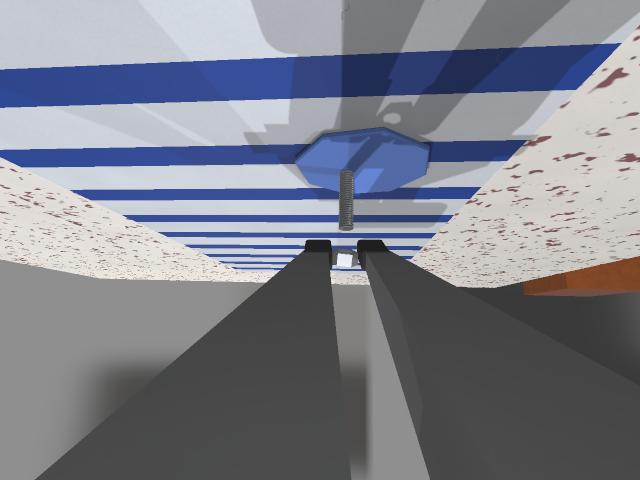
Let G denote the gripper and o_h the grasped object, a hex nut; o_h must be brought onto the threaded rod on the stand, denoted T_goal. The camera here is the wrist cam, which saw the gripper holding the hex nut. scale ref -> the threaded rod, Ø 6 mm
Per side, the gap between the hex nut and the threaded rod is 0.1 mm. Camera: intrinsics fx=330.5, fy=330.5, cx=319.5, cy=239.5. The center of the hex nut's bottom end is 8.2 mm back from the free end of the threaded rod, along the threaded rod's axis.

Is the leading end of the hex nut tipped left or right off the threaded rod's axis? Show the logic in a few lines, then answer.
Leading end at (345, 251)
10 mm back along its center line: (342, 275)
If it were straight, that would be at (344, 276)
The difference has a component of 2.5 px left
At about 2.56 px/mm, that's 2.5 / 2.56 = 1.0 mm
Its tail end leans asin(1.0 / 10) = 6° that way, so its leading end points right
Answer: Right

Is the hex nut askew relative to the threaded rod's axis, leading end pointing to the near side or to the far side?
Near side
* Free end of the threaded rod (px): (346, 229)
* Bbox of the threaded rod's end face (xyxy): [338, 227, 353, 231]
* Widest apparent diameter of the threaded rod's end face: 15 px
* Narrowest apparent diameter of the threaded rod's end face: 4 px
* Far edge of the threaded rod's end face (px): (345, 231)
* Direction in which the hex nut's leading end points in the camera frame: [0.09, -0.98, -0.17]
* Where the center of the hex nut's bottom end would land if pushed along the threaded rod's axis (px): (345, 230)
